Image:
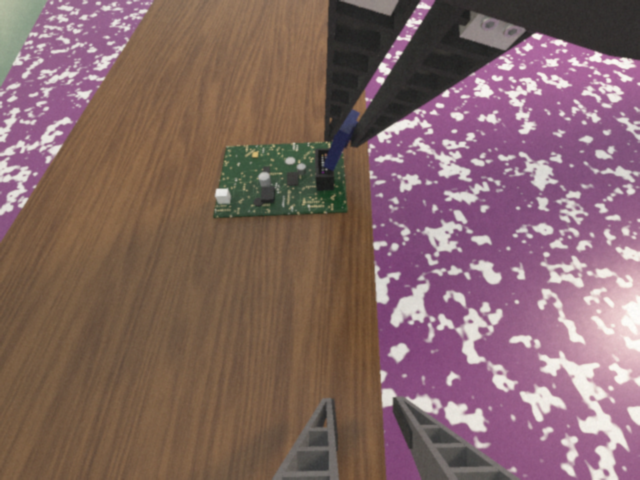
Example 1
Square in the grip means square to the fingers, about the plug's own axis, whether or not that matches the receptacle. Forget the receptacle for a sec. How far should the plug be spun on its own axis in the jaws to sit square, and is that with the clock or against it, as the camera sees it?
21 degrees against the clock

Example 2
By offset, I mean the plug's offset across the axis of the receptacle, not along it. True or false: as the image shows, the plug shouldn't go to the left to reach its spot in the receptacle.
False

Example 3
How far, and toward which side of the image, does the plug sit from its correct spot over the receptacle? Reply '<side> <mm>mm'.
right 5.2mm

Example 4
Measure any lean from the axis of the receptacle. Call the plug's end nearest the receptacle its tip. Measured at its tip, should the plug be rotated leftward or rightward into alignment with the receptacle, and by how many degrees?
Rightward, 18°

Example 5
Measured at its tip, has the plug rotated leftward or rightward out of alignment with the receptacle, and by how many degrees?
Leftward, 18°

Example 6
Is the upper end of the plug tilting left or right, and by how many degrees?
Right, 18 degrees

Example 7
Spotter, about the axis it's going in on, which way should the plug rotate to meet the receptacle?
Counterclockwise

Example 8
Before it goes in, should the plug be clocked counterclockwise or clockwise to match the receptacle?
counterclockwise

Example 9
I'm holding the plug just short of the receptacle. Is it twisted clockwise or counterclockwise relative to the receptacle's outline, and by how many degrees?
Clockwise, 21 degrees.
